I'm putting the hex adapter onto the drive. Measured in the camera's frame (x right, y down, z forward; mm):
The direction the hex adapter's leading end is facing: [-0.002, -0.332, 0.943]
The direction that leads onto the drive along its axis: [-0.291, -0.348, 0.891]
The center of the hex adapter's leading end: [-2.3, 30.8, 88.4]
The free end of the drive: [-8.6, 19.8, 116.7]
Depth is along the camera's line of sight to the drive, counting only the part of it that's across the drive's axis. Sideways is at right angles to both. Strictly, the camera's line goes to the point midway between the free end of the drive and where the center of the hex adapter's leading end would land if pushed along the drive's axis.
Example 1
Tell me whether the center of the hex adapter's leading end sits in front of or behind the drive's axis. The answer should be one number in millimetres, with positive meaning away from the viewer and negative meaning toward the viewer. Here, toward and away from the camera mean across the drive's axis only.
-1

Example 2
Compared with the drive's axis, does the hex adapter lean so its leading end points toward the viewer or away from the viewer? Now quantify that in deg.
Away, 7°

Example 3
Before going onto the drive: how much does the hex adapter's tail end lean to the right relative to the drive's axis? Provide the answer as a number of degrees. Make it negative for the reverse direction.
-15

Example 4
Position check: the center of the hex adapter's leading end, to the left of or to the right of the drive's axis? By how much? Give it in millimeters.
Left, 3 mm
